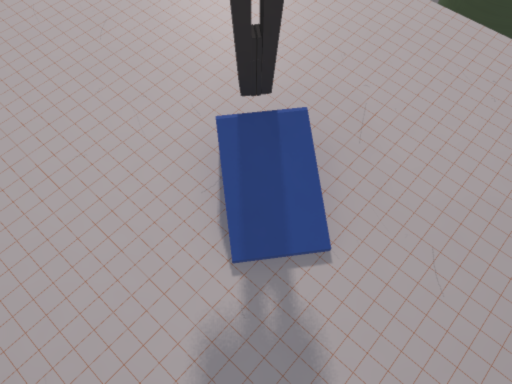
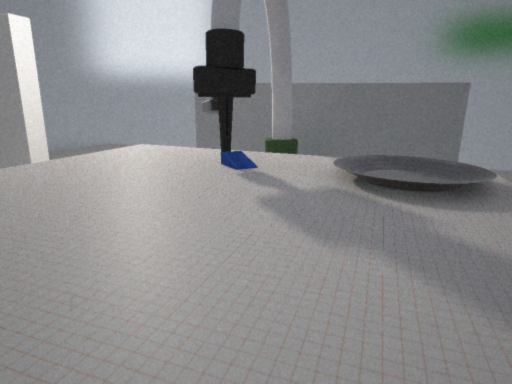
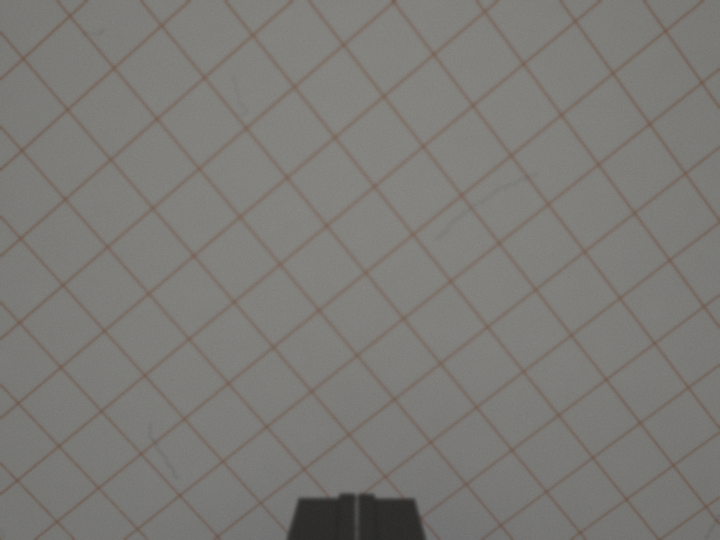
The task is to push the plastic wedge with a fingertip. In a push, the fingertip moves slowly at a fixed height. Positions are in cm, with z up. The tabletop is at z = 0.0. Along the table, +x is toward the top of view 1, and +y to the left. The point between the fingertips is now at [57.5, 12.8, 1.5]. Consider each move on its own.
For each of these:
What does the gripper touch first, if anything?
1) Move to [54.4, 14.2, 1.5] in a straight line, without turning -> The plastic wedge
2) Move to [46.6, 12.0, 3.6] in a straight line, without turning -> The plastic wedge
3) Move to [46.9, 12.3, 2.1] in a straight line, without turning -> The plastic wedge
